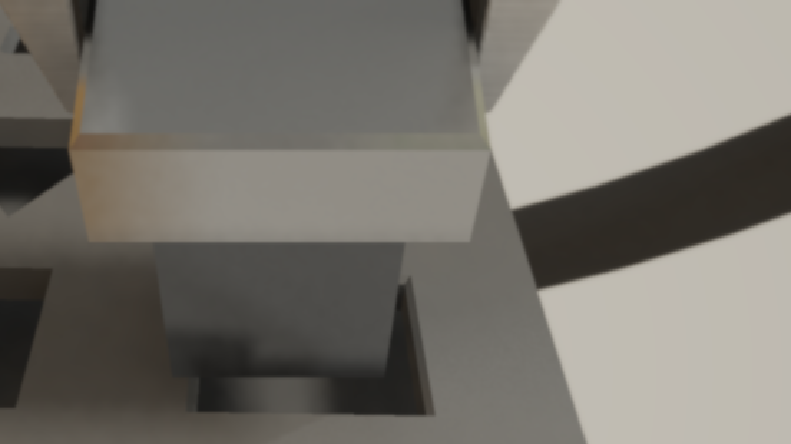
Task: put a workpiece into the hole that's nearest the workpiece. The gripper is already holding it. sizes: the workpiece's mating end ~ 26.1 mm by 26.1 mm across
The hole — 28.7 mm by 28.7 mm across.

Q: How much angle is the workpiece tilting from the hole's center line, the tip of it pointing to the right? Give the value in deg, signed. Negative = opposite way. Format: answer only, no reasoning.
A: 1
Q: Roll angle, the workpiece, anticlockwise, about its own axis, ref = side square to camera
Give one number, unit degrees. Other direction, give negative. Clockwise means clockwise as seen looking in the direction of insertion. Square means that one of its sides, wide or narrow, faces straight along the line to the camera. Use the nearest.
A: 0
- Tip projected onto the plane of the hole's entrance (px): (276, 334)
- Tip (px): (278, 292)
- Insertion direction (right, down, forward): [-0.03, 0.77, 0.63]
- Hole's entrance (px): (307, 338)
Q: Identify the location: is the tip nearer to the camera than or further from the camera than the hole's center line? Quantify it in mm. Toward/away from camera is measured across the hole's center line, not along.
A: Further, 0.4 mm
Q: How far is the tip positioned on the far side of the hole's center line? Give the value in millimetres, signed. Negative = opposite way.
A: 0.4
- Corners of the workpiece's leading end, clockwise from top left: (181, 214), (374, 214), (384, 377), (172, 377)
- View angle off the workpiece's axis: 37°
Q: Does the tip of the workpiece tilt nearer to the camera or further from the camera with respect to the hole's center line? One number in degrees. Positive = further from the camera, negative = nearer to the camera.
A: 18
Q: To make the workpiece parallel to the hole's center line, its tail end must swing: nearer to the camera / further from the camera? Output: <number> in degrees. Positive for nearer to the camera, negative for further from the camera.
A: -18
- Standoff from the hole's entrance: 6.9 mm
